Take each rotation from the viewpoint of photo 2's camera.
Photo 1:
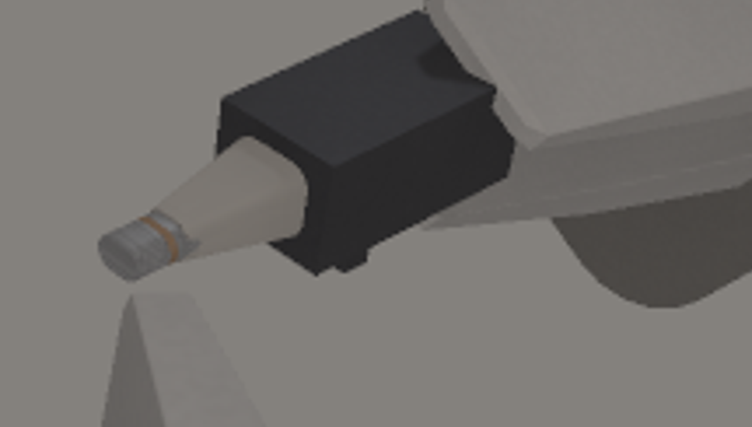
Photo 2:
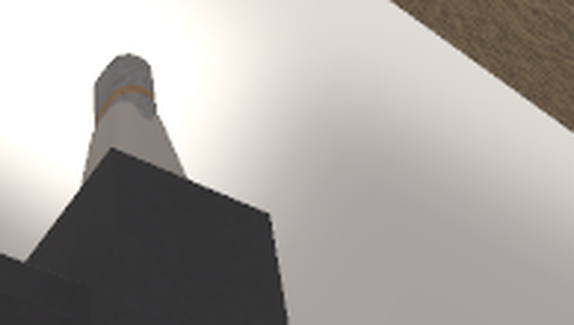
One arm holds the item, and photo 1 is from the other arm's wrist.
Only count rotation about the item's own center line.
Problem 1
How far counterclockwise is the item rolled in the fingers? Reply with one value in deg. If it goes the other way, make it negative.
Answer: -32

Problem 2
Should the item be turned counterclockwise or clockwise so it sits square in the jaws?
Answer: Counterclockwise
